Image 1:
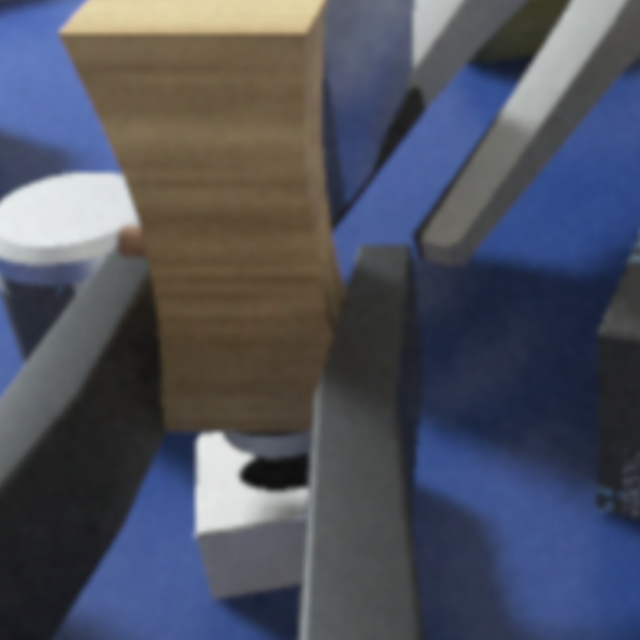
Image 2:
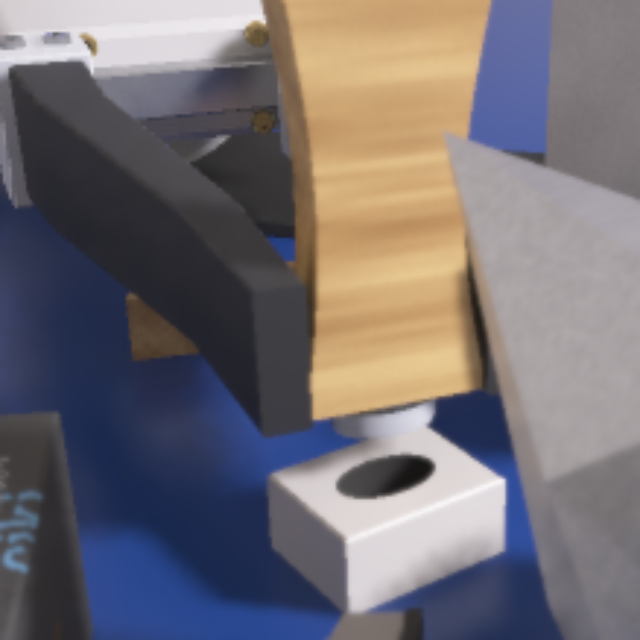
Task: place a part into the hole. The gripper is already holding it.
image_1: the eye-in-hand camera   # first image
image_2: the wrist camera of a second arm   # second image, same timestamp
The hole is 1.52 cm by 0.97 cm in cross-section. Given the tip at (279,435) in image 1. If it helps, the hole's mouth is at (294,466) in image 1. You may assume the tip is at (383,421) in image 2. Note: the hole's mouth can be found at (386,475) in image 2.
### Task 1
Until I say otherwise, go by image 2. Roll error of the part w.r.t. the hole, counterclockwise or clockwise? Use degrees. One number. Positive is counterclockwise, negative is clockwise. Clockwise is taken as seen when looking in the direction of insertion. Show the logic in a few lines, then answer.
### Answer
Across its tip, its midline runs from (335,430) to (430,412)
Matched to the hole, that would run from (341,435) to (424,407)
So it's rolled about 14° clockwise
Answer: -14

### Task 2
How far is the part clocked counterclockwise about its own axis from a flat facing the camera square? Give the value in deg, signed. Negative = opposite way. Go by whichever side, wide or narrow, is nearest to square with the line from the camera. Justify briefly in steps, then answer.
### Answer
Across its tip, its midline runs from (335,430) to (430,412)
Square to the camera, that would run from (333,422) to (434,420)
So it's rolled about 20° counterclockwise
Answer: +20

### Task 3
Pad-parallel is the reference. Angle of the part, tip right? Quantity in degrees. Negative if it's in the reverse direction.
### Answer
0

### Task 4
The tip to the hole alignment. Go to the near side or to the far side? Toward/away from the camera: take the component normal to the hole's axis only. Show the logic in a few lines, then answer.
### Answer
Image 2: tip at (383,421), hole at (386,475)
Image 1: tip at (279,435), hole at (294,466)
Let g be the gap along the axis, d the offset away from image 2's camera, and s the offset to the right in image 2
s ≈ -0.2 mm
In image 2 it looks 7.5 mm out along the axis: 0.85 g + 0.52 d = 7.5
In image 1 it looks 4.5 mm out along the axis: 0.76 g - 0.51 d + 0.4 s = 4.5
Solving: g = 7.5 mm, d = 2.2 mm
Answer: near side

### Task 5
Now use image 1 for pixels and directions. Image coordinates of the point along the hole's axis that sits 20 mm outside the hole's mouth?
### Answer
(272,349)

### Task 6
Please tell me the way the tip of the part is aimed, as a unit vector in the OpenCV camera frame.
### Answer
[0.00, 0.82, 0.58]

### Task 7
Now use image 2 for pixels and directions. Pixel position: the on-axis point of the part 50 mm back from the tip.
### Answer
(376,50)

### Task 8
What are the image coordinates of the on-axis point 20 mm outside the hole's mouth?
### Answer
(383,344)

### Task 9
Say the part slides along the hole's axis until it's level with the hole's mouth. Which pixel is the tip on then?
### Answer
(384,467)

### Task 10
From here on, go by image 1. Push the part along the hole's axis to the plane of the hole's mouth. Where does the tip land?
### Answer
(287,477)
